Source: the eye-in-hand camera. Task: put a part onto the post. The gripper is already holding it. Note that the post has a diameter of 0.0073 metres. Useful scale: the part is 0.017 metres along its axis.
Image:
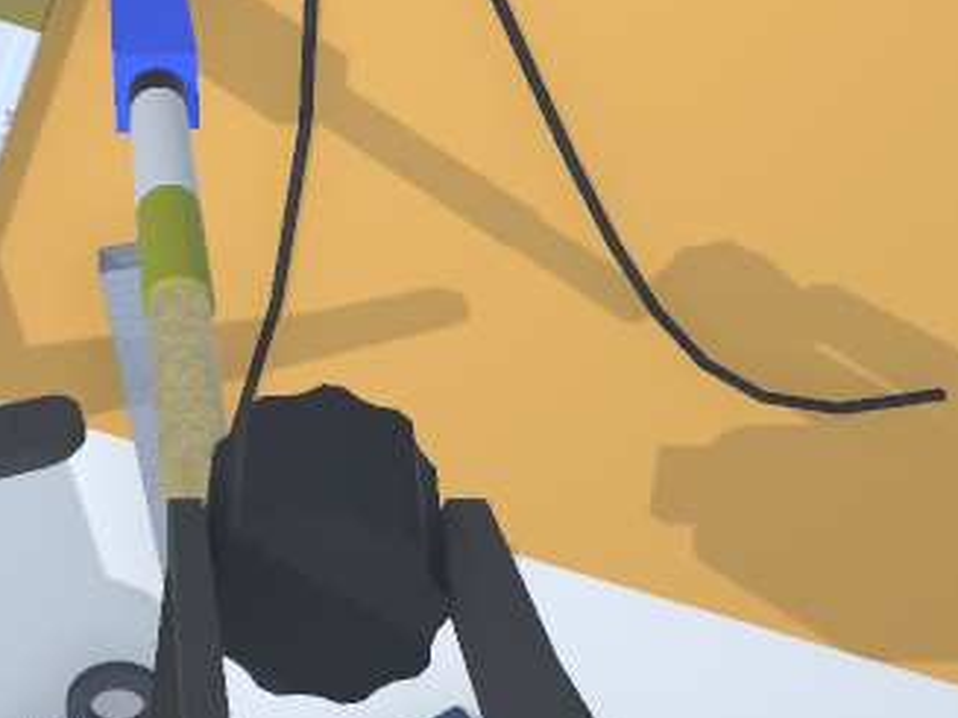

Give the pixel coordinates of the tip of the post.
(198, 493)

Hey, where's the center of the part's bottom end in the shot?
(322, 476)

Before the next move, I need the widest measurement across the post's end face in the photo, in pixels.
76

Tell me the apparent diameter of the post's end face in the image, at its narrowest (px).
61

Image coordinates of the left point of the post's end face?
(160, 499)

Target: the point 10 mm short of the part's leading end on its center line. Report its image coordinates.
(321, 548)

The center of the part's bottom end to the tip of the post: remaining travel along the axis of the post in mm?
3 mm

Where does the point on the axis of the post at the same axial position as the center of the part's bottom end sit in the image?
(200, 511)

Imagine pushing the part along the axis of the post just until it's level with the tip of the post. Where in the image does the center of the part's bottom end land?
(318, 459)

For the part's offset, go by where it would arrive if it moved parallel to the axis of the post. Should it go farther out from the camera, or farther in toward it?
Farther out from the camera, 2 mm.

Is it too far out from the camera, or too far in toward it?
Too far in toward the camera, 2 mm.

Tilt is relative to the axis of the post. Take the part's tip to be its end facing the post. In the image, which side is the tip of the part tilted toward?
Right

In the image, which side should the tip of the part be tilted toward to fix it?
Left
